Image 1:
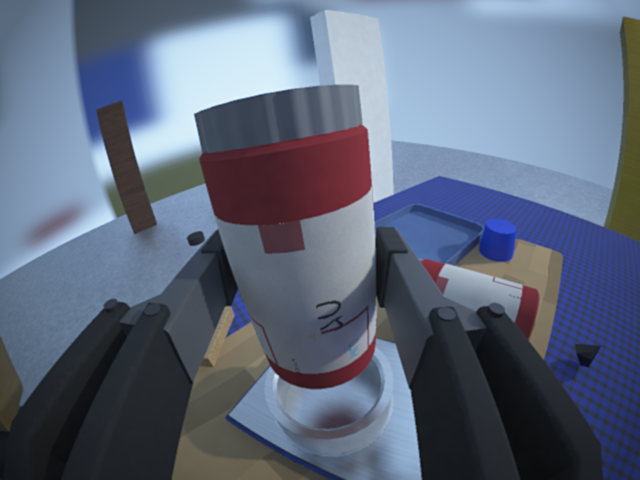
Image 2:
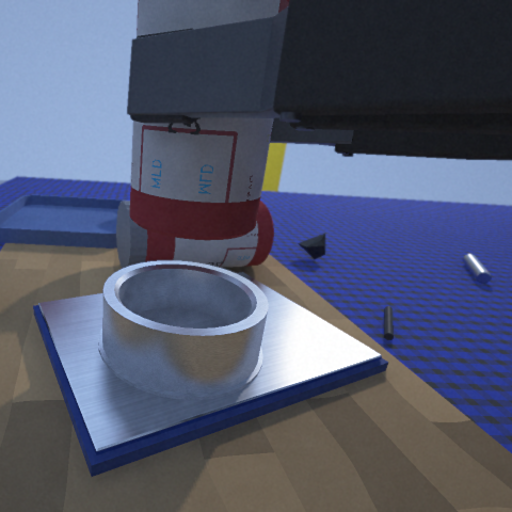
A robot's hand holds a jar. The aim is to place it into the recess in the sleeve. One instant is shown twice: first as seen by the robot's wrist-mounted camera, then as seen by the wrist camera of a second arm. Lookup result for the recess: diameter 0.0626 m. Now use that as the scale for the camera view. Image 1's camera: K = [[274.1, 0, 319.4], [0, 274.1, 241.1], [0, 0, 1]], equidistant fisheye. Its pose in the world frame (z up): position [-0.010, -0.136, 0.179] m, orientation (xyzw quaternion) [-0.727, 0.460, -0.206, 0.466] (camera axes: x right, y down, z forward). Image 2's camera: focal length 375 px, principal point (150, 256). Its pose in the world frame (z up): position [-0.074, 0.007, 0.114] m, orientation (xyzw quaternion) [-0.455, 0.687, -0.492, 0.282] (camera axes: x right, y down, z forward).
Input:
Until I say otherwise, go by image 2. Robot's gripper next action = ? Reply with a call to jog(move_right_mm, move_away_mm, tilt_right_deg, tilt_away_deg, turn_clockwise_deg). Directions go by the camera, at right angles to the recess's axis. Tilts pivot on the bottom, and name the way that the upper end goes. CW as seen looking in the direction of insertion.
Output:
jog(0.2, -0.2, 0, 0, 0)
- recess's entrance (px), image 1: (327, 379)
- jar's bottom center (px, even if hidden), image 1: (320, 345)
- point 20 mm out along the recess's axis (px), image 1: (323, 360)
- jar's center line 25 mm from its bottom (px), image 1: (313, 309)
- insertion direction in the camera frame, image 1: [0.13, 0.87, 0.48]
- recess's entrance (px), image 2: (184, 290)
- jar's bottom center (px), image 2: (191, 221)
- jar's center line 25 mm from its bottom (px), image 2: (197, 164)
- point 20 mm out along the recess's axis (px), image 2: (188, 251)
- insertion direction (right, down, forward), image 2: [-0.06, 0.93, 0.36]
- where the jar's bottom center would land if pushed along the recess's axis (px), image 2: (184, 290)
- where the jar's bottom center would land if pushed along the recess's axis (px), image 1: (328, 379)
